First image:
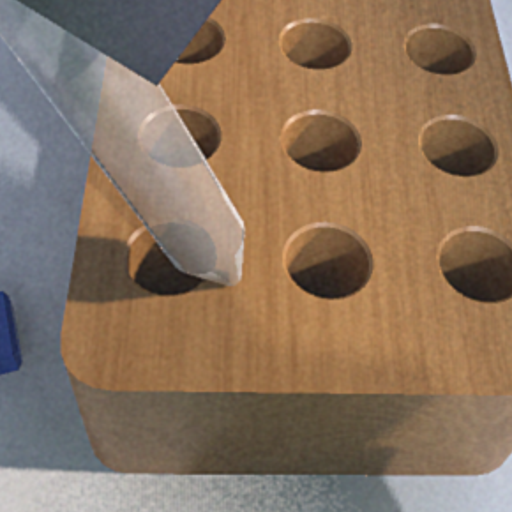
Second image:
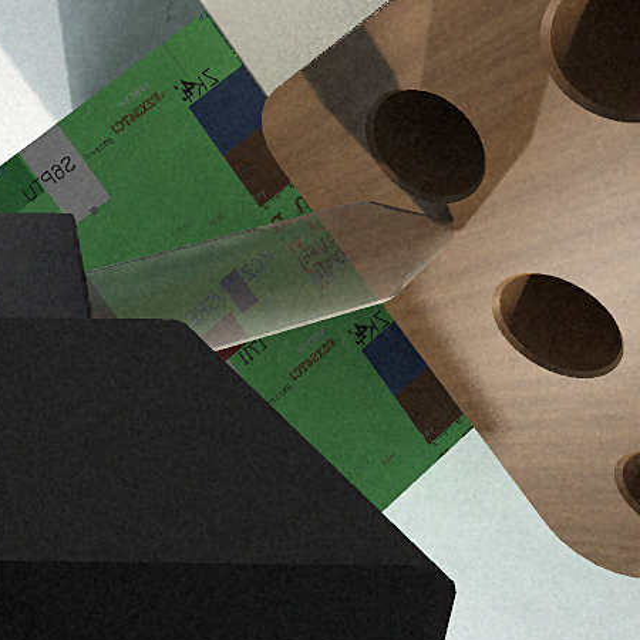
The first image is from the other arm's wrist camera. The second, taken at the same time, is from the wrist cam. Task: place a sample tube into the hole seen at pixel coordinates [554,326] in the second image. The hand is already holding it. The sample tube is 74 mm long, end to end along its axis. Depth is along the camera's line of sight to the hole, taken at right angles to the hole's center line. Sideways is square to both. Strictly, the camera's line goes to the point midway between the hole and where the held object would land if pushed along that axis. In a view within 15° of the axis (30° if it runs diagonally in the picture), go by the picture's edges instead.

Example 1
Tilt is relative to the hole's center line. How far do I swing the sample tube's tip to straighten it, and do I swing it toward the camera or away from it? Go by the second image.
11°, toward the camera
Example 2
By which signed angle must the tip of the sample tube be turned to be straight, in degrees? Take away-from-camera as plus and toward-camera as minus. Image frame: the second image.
-11°
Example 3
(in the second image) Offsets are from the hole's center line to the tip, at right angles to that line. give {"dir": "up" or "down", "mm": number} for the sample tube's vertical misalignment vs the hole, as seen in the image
{"dir": "up", "mm": 15}
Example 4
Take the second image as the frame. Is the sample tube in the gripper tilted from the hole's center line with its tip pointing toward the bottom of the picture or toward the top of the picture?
Down
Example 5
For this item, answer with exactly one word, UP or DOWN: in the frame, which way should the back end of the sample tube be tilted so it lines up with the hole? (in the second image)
DOWN
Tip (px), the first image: (232, 277)
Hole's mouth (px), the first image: (327, 259)
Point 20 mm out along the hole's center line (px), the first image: (344, 183)
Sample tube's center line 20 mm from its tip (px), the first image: (179, 200)
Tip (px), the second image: (444, 231)
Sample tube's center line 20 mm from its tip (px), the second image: (296, 272)
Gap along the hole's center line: 0.001 m
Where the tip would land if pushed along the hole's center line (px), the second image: (448, 228)
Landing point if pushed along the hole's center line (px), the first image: (232, 280)
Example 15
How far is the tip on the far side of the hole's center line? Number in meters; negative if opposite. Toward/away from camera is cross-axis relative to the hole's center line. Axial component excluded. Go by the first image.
-0.006
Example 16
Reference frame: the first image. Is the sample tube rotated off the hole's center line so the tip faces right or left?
Right
